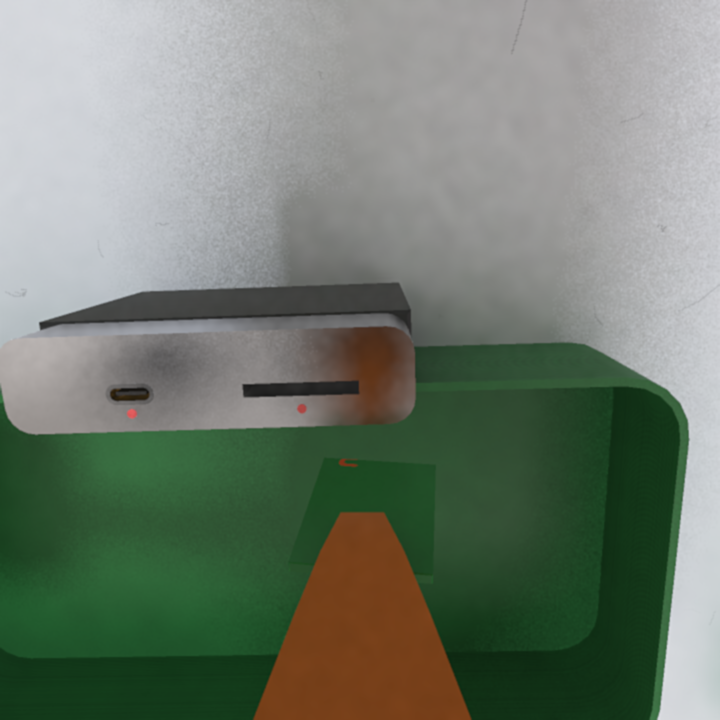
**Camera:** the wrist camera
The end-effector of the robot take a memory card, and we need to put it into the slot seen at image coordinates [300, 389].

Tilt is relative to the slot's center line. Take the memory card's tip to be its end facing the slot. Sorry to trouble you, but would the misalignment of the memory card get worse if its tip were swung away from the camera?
No
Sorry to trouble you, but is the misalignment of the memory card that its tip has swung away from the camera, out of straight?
No
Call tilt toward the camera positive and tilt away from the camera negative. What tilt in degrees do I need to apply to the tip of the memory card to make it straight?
-11°
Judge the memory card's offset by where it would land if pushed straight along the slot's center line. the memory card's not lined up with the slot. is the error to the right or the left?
to the right
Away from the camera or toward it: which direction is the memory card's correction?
Toward the camera.
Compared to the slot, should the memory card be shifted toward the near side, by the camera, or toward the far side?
Toward the near side, 13.1 mm.
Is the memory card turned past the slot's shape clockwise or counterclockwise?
clockwise
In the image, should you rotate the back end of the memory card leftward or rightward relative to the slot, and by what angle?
Rightward, 5°
